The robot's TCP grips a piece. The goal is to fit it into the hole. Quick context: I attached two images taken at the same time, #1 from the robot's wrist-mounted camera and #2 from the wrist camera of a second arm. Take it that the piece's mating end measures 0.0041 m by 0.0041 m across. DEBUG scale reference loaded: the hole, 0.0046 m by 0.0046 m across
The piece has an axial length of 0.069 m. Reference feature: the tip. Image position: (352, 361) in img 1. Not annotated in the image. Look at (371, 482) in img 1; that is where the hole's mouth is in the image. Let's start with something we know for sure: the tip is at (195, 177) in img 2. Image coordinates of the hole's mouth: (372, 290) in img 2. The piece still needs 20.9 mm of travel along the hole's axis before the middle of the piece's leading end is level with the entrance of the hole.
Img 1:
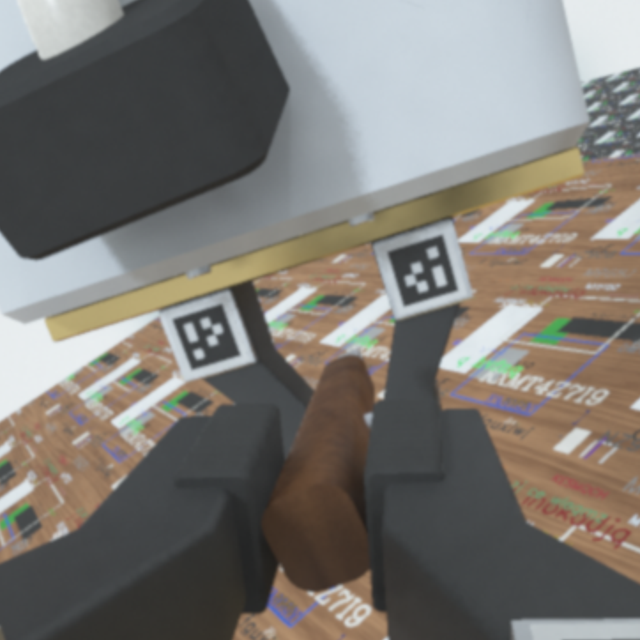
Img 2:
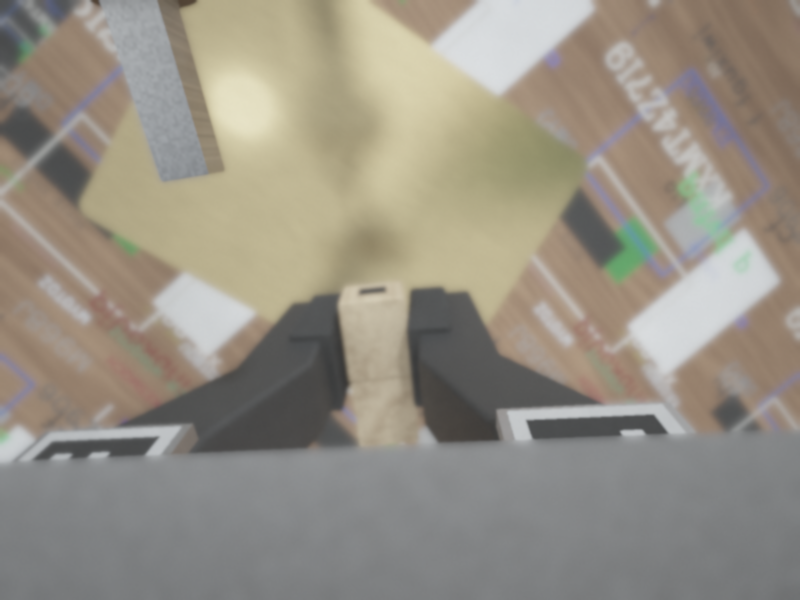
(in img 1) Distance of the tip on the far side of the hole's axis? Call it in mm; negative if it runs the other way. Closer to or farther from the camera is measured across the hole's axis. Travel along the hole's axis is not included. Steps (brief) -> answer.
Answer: Img 1: tip at (352, 361), hole at (371, 482)
Img 2: tip at (195, 177), hole at (372, 290)
Let g be the gap along the axis, d the offset away from img 1's camera, and s the offset to the right in img 1
s ≈ -7.4 mm
In img 1 it looks -21.7 mm out along the axis: 0.48 g + 0.88 d + 0.04 s = -21.7
In img 2 it looks 11.6 mm out along the axis: 0.97 g + 0.21 d + 0.14 s = 11.6
Solving: g = 20.7 mm, d = -35.6 mm
Answer: -35.6

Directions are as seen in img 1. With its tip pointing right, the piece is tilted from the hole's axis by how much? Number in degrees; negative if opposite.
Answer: -1

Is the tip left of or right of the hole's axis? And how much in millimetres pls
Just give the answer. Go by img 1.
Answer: Left, 7.4 mm

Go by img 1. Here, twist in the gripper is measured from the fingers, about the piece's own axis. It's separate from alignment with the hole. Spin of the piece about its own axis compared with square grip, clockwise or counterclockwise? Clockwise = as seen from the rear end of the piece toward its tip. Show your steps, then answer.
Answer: Across its tip, its midline runs from (342, 365) to (362, 357)
Square in the fingers, that would run from (341, 361) to (363, 361)
So it's rolled about 20° counterclockwise
Answer: Counterclockwise

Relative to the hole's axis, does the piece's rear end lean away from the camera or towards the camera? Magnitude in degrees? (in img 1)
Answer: Towards, 5°

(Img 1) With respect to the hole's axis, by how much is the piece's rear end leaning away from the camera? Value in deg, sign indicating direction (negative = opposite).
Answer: -5

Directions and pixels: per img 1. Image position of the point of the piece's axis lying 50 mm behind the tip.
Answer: (332, 464)

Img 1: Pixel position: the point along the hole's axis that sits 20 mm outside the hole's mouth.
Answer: (366, 529)

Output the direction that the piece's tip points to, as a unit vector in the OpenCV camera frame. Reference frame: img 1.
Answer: [0.02, -0.32, 0.95]

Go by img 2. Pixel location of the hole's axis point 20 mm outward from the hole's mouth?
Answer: (358, 174)

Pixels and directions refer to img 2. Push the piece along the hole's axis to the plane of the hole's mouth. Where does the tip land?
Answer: (243, 391)

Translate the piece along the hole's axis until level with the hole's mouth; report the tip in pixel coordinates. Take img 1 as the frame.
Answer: (360, 328)

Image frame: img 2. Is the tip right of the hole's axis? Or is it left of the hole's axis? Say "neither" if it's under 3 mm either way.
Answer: Left

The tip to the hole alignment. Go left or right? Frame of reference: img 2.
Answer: Right
